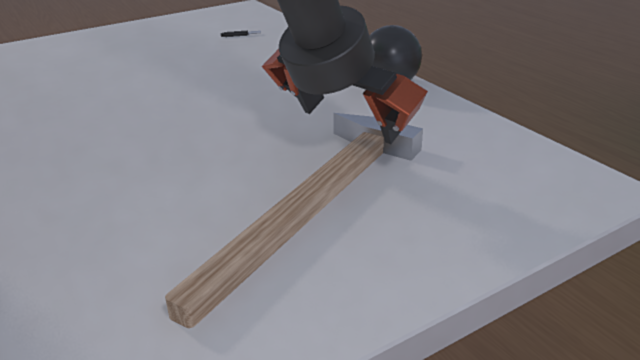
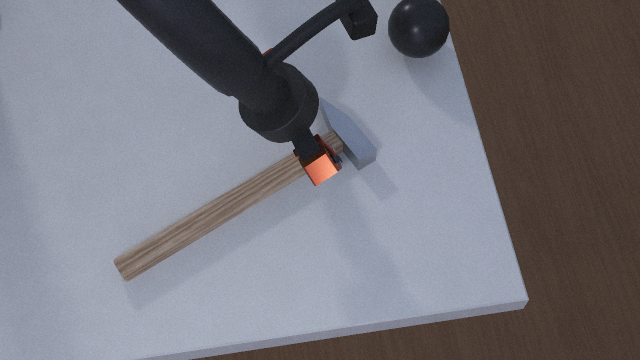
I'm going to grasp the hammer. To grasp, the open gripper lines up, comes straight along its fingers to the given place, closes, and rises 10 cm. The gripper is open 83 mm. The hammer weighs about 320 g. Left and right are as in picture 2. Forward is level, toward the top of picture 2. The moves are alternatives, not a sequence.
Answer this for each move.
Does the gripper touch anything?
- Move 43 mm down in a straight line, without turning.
Yes
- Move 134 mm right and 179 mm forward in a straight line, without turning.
Yes
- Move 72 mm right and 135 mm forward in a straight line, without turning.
No
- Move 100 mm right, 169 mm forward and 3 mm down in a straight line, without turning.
Yes
